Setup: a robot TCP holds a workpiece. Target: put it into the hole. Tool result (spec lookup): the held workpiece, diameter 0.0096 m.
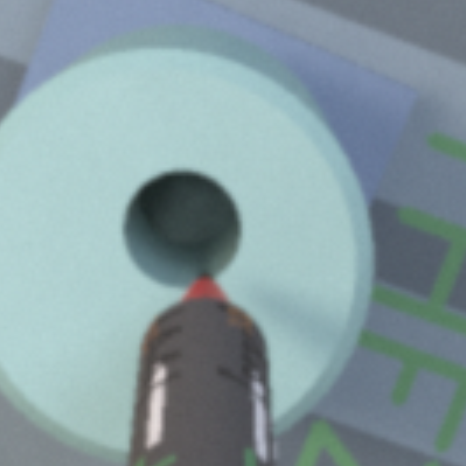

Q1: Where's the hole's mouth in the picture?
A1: x=182, y=229

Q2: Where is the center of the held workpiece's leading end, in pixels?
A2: x=205, y=277

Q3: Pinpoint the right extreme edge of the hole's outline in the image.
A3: x=241, y=229

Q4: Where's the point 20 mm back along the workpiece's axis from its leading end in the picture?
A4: x=204, y=356

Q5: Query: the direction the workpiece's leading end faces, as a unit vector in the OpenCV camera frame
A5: [-0.02, -0.41, 0.91]

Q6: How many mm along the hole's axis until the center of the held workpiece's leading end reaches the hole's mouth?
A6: Hard to tell when looking along the axis: about 0 to 8 mm. A side view would help.

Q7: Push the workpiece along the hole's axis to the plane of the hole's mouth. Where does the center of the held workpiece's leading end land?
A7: x=206, y=269

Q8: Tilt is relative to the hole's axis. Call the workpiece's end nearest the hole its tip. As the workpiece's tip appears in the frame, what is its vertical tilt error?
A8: Tip tilted up

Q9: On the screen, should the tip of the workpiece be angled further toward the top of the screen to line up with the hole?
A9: No

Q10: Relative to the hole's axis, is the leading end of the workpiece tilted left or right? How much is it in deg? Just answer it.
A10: 0 deg

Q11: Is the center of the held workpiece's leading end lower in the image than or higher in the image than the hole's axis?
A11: Lower

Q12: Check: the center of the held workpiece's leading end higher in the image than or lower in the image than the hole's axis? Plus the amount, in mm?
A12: 3.4 mm lower
